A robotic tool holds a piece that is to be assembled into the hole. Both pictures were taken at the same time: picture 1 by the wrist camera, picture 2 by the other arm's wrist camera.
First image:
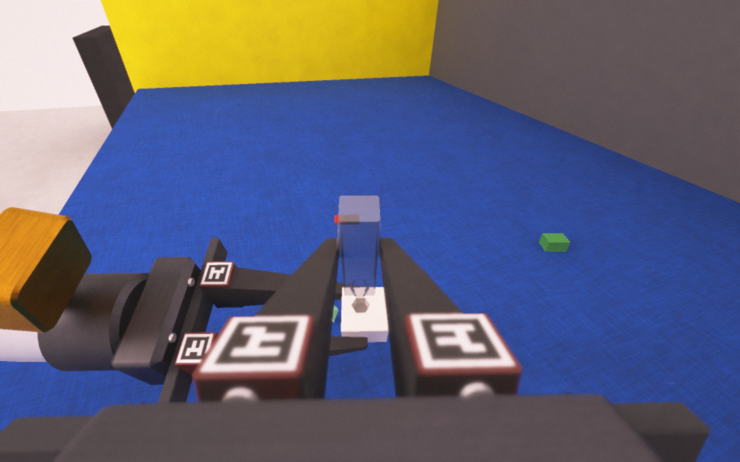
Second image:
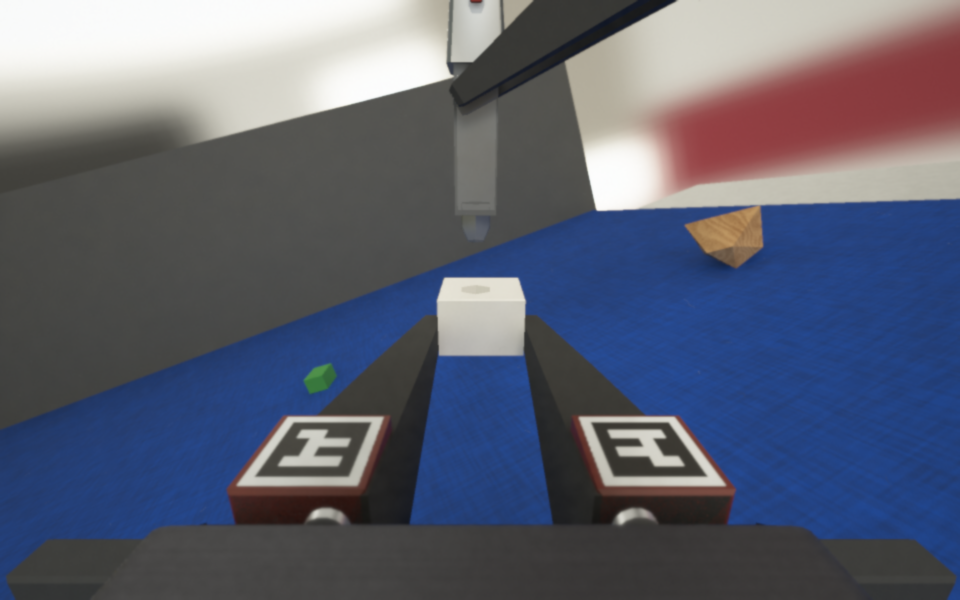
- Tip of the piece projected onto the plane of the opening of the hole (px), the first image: (359, 305)
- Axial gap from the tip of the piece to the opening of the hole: 16.5 mm
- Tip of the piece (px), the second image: (475, 240)
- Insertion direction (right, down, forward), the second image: [0.00, 0.95, 0.32]
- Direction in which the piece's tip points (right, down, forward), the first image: [-0.03, 0.58, 0.81]
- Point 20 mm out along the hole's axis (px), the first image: (360, 289)

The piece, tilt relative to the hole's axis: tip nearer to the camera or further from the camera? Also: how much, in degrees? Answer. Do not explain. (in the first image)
0°
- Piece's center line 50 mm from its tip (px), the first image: (359, 240)
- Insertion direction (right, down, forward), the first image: [-0.03, 0.59, 0.81]
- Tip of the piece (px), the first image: (359, 292)
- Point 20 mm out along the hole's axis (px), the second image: (475, 230)
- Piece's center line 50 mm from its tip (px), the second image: (476, 66)
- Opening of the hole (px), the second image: (475, 289)
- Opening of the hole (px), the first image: (360, 305)
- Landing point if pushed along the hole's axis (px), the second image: (475, 289)
